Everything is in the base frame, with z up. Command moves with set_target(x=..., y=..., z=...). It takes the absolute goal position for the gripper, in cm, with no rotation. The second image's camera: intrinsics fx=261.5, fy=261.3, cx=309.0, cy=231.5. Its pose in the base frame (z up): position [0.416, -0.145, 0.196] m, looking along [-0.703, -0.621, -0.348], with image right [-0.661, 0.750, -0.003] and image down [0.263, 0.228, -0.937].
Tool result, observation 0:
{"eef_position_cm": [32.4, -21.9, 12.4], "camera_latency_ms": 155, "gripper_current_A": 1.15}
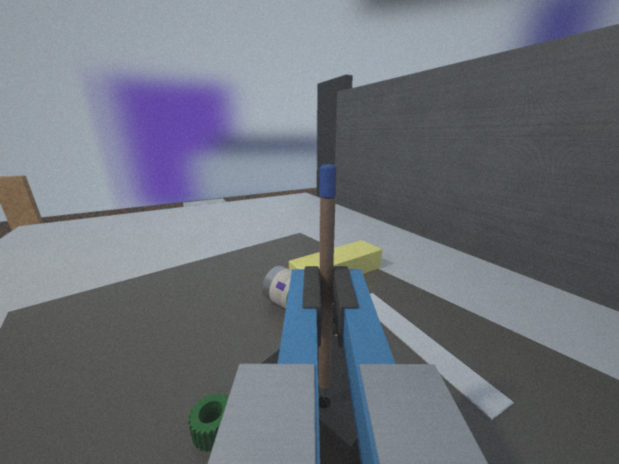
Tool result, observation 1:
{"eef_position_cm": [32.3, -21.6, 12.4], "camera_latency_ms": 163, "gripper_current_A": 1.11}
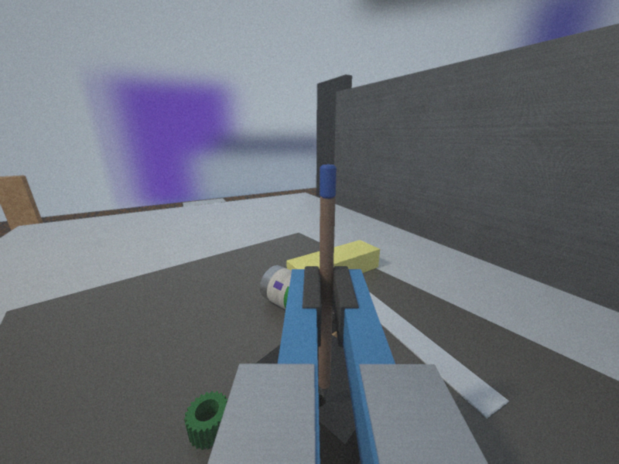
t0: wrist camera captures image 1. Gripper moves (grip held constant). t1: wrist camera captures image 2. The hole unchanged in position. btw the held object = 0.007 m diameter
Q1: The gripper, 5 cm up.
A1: set_target(x=32.3, y=-21.6, z=17.4)
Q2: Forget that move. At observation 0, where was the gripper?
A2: [32.4, -21.9, 12.4]
